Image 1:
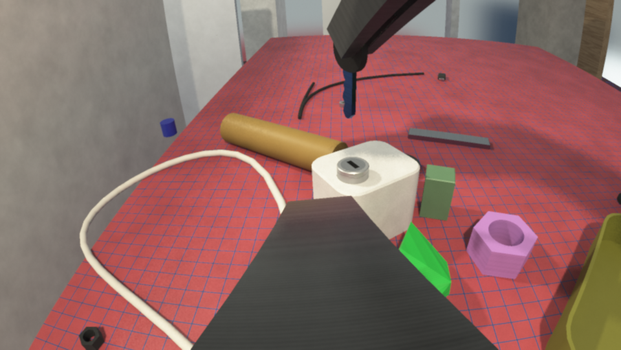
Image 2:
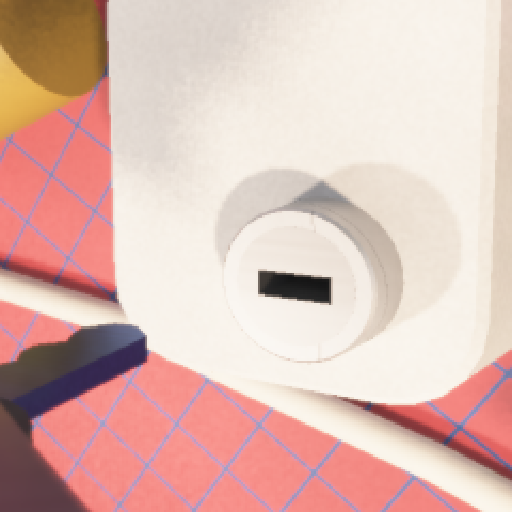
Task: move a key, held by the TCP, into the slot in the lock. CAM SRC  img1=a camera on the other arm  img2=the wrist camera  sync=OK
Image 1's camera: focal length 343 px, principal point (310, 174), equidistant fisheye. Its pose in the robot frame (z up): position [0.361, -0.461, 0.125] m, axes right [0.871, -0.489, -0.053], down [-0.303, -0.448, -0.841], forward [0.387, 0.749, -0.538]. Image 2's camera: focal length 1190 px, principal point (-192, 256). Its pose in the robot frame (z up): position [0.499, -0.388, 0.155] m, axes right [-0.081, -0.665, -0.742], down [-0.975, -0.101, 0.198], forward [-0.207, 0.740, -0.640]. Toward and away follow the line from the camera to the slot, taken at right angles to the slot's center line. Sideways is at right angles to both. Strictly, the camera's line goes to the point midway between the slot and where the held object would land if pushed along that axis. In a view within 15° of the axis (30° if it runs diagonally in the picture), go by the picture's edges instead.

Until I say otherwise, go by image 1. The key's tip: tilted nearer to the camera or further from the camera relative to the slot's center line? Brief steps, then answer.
If it were straight, the key would be seen about 67° from end-on
It's seen about 65° from end-on
Its tail end leans 67 - 65 = 2° nearer to the camera, so its tip points further from the camera
So: further
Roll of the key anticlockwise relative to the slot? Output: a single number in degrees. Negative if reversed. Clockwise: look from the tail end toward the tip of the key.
1
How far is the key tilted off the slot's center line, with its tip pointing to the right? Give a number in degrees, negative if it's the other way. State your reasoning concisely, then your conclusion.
Tip at (348, 117)
30 mm back along its center line: (349, 64)
If it were straight, that would be at (348, 64)
The difference has a component of 1.4 px to the right
At about 1.94 px/mm, that's 1.4 / 1.94 = 0.7 mm
Its tail end leans asin(0.7 / 30) = 1° that way, so its tip points to the left
So: -1
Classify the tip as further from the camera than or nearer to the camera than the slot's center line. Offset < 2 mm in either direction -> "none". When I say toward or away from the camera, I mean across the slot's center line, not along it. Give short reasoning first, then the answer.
Image 1: tip at (348, 117), slot at (353, 164)
Image 2: tip at (126, 336), slot at (294, 286)
Let g be the gap along the axis, d the offset away from image 1's camera, and s the offset to the right in image 1
s ≈ -2.5 mm
In image 1 it looks 25.9 mm out along the axis: 0.86 g + 0.51 d = 25.9
In image 2 it looks -2.4 mm across the axis (down is positive): -0.91 d - 0.42 s = -2.4
Solving: g = 27.9 mm, d = 3.8 mm
So: further
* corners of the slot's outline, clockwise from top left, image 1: (346, 162), (350, 160), (359, 167), (355, 168)
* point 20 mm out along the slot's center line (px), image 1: (353, 133)
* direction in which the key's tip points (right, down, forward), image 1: [0.03, 0.82, 0.57]
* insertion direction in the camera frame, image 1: [0.05, 0.84, 0.54]
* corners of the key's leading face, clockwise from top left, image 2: (115, 322), (136, 325), (137, 350), (116, 347)
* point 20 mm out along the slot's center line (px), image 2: (205, 326)
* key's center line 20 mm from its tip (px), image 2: (14, 388)
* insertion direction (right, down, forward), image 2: [0.74, -0.20, 0.64]
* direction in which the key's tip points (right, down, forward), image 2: [0.71, -0.20, 0.67]
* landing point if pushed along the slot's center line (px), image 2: (257, 280)
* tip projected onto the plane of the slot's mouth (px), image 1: (348, 161)
